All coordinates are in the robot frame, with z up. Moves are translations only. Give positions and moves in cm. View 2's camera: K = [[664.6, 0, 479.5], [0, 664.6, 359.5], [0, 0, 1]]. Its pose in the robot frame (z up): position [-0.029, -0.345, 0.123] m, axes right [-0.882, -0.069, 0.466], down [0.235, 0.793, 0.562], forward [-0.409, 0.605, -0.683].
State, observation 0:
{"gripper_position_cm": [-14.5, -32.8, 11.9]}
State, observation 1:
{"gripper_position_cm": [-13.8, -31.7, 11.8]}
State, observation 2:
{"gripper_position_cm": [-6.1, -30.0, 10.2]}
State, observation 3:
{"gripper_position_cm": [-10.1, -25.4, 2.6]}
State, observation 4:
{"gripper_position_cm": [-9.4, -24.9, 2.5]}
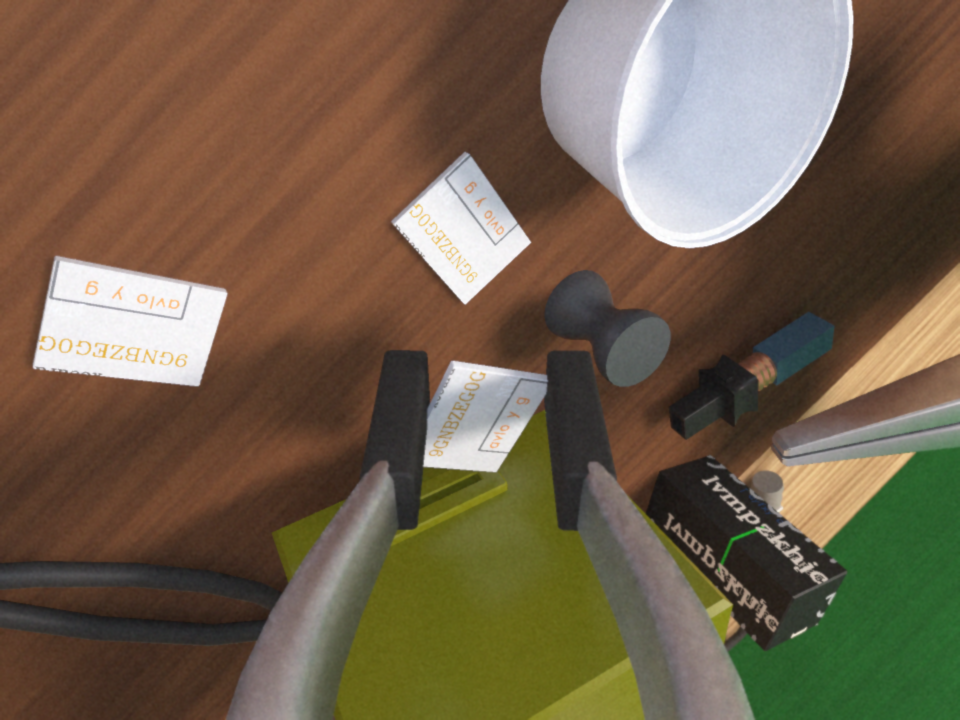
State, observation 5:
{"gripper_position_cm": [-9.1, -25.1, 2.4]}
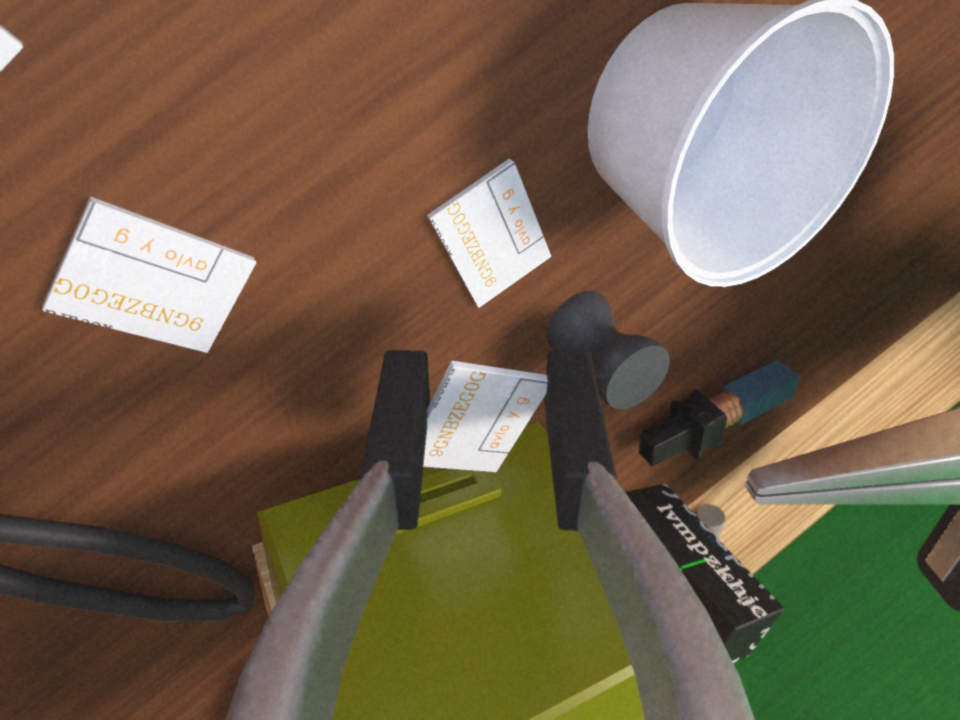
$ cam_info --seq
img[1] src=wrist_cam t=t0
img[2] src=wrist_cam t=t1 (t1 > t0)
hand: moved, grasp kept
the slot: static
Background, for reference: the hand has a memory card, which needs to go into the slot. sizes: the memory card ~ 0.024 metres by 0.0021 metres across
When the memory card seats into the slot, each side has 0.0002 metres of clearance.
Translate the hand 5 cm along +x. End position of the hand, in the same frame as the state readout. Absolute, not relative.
[-4.1, -25.1, 2.4]
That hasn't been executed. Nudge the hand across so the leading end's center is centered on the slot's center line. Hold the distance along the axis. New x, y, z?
[-8.6, -25.1, 2.4]
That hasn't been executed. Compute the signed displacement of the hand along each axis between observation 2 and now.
[-3.0, 4.9, -7.8]
